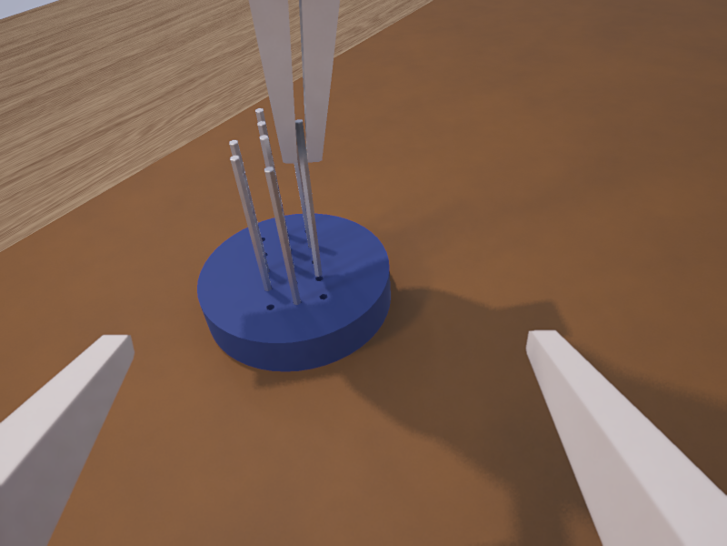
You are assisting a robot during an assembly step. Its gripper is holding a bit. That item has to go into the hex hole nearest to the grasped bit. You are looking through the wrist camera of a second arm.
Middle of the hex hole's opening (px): [319, 278]
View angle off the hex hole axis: 48°
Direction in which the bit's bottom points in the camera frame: [0.06, 0.81, 0.58]
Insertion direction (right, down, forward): [0.07, 0.73, 0.68]
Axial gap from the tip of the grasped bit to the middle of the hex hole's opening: 3 mm
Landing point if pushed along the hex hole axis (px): [319, 278]
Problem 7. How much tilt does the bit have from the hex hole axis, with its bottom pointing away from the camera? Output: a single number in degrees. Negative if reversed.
-7
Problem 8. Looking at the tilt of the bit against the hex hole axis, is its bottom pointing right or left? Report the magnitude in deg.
Left, 2°
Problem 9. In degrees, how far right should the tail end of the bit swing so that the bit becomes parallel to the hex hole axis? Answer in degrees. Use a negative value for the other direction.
-2
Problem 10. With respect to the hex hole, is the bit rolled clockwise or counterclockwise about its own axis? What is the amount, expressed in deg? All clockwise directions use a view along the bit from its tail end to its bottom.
Can't tell exactly from this view: probably between 36° clockwise and 8° counterclockwise. I'd look again from closer, or from another side.
